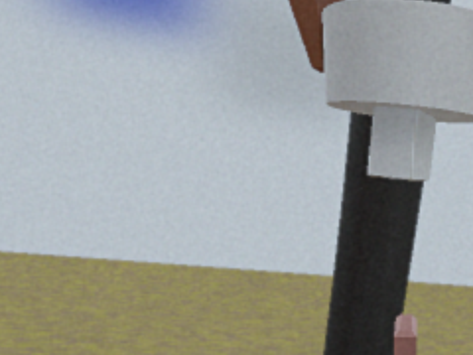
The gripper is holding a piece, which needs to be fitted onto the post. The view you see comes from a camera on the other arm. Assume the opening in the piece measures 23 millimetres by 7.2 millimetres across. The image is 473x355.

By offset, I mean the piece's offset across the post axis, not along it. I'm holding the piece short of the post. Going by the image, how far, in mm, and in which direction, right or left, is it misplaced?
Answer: 2.1 mm, left

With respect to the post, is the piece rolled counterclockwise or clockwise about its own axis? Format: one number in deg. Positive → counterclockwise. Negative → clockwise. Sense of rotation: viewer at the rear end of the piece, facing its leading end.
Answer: -11

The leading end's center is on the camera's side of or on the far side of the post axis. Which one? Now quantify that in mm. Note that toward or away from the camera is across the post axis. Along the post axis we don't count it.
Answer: Hard to tell from this view: somewhere between 8.0 mm to the camera's side and 2.0 mm to the far side. I'd look again from closer, or from another side.

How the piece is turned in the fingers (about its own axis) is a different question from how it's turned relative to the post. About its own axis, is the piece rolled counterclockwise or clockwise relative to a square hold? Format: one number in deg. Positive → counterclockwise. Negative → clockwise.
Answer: +10

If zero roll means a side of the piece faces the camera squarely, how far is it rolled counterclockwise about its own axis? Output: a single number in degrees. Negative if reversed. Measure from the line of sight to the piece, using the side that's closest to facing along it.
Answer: -12

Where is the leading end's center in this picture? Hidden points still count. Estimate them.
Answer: (400, 178)

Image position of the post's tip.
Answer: (406, 321)

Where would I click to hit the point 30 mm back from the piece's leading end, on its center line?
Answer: (413, 53)

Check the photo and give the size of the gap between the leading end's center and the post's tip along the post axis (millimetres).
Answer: 36.5 mm

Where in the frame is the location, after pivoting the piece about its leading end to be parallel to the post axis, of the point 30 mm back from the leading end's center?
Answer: (402, 53)

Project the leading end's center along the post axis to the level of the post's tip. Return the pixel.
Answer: (397, 321)
